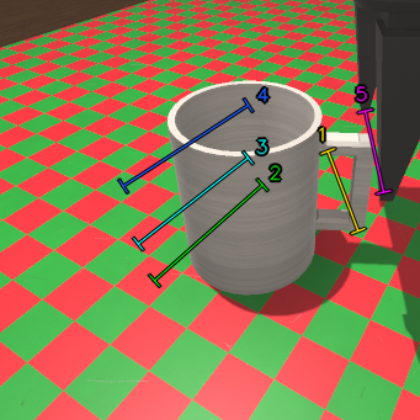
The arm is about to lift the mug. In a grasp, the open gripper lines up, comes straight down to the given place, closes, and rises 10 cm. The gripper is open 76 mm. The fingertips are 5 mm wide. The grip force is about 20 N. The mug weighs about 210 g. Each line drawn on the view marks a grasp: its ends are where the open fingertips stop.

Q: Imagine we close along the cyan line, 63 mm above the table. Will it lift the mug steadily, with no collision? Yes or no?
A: Yes
